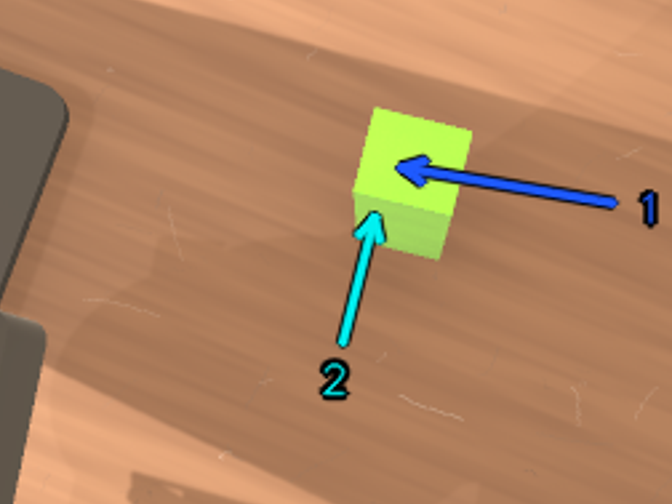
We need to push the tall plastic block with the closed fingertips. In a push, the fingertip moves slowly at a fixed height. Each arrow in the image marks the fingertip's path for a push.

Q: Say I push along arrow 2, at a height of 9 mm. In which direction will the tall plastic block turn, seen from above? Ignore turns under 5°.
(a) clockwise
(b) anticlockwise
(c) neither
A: a
